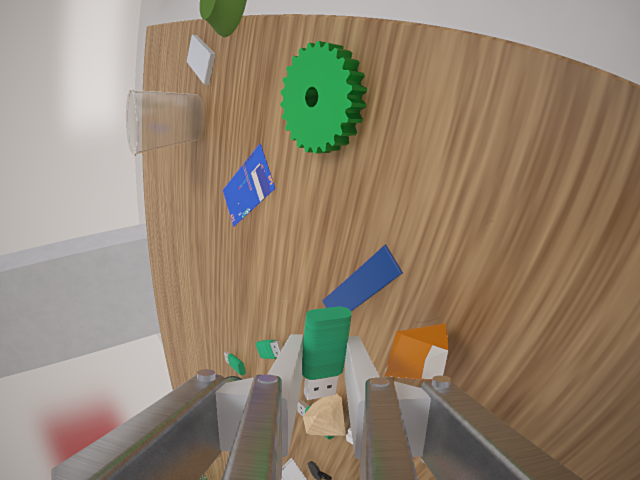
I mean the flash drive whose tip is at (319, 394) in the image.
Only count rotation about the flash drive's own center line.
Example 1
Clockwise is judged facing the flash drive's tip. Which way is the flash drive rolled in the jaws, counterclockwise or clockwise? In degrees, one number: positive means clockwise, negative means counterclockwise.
20.3

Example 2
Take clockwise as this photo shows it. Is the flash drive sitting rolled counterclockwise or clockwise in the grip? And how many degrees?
20.3° counterclockwise
